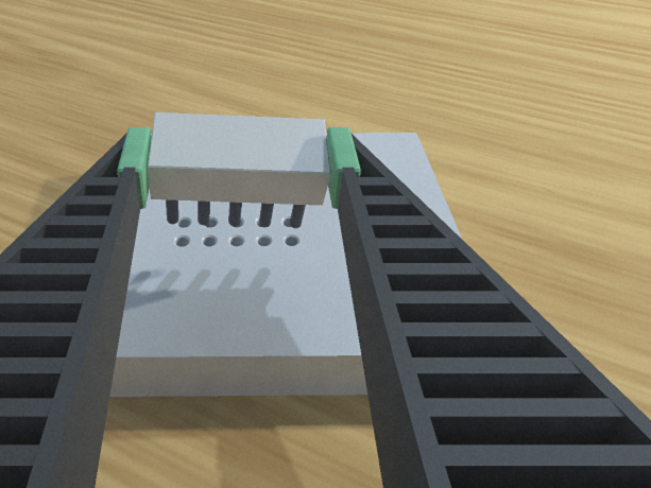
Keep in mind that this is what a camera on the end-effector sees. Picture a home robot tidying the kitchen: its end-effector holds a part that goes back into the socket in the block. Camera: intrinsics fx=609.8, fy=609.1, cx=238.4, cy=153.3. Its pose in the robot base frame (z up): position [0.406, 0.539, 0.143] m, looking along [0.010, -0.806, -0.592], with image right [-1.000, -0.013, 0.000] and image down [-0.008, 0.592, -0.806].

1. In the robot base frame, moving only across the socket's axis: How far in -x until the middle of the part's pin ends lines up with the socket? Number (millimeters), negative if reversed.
0.3
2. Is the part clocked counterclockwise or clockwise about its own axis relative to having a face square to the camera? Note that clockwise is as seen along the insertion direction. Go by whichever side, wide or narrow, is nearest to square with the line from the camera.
Counterclockwise
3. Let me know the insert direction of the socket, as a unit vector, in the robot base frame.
[0.00, 0.00, -1.00]
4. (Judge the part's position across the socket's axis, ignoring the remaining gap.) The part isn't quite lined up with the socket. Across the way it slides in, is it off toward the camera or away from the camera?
toward
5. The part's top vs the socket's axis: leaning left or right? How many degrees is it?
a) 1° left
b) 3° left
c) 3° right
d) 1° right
c
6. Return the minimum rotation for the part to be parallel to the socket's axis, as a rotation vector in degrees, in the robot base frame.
[13, 3, 0]
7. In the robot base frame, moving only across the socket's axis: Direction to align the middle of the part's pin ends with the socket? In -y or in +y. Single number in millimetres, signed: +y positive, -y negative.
-11.3
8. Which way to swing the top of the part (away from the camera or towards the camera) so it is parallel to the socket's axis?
Away
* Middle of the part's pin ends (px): [234, 208]
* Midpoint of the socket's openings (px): [236, 231]
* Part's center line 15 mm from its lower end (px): [237, 173]
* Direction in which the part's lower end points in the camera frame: [-0.05, 0.65, 0.76]
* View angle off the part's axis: 35°
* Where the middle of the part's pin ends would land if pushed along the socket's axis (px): [234, 258]
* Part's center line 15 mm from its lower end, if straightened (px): [234, 163]
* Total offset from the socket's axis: 11.3 mm
